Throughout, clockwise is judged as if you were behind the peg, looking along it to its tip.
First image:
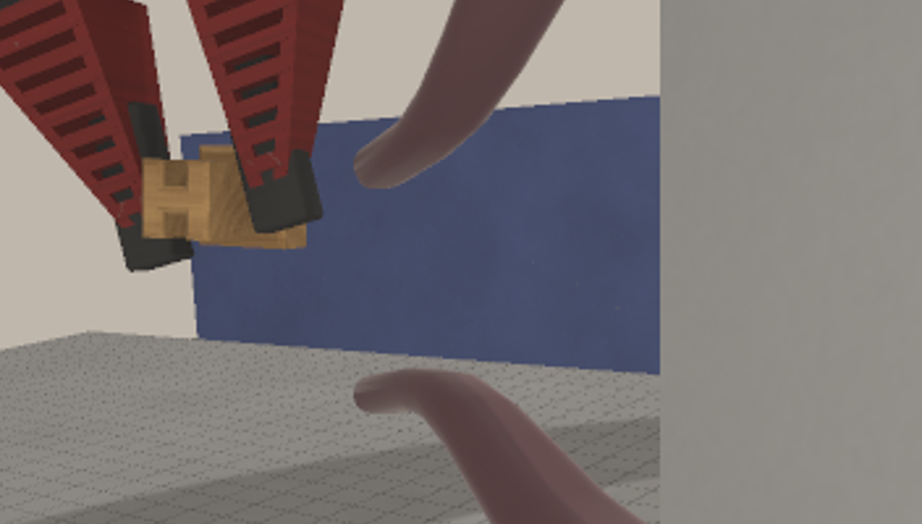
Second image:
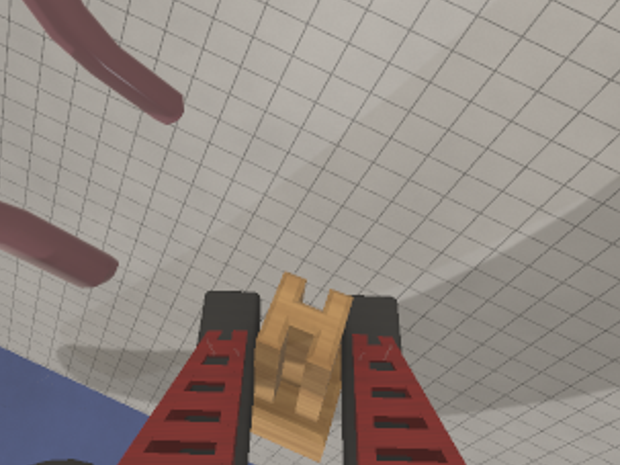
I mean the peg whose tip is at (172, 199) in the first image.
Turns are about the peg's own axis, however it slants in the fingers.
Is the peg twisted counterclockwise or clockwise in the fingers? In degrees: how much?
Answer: 18.0° counterclockwise

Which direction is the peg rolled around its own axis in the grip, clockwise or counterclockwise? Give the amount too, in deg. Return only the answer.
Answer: 18.0° counterclockwise
